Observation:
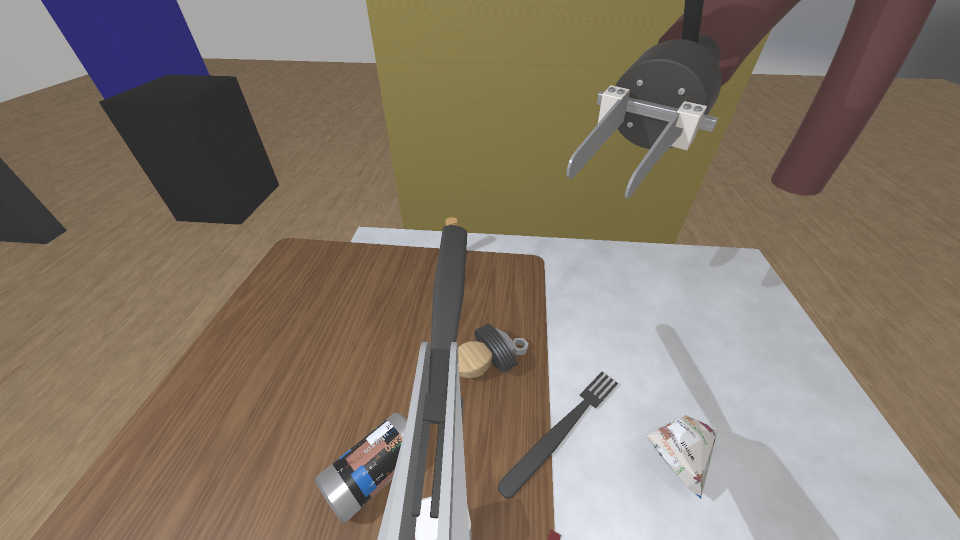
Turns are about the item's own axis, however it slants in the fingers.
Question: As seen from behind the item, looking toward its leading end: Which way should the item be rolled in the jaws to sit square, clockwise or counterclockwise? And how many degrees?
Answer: counterclockwise, 12.3 degrees
